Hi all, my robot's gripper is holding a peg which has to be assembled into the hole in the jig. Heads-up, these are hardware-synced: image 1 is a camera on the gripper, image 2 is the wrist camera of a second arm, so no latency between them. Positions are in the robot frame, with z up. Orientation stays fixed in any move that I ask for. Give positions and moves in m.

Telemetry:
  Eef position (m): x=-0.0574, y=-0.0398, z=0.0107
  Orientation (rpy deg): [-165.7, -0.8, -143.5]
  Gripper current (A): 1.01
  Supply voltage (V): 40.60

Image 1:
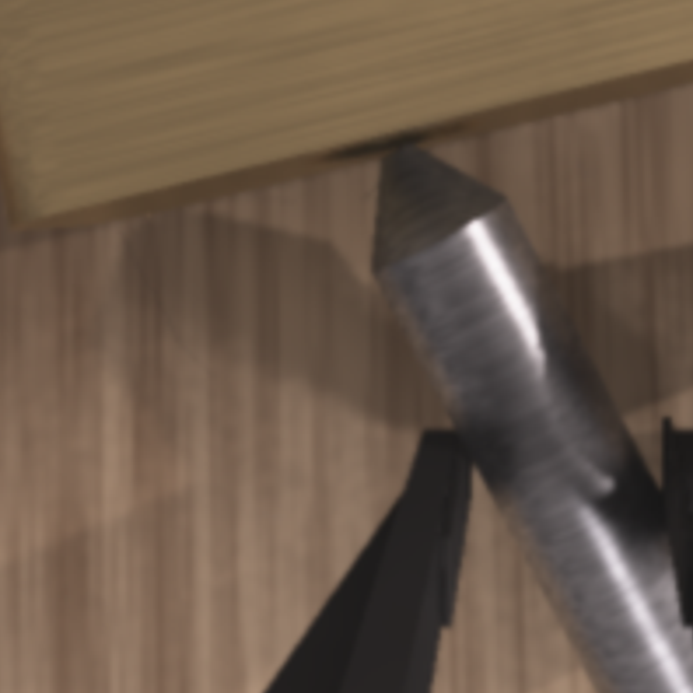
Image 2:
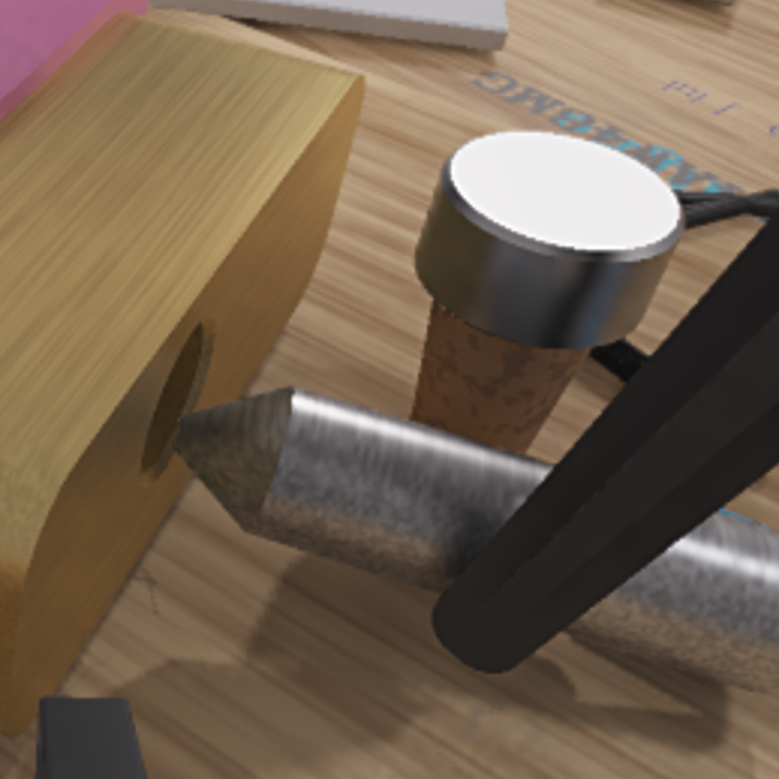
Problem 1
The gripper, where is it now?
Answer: x=-0.0574, y=-0.0398, z=0.0107
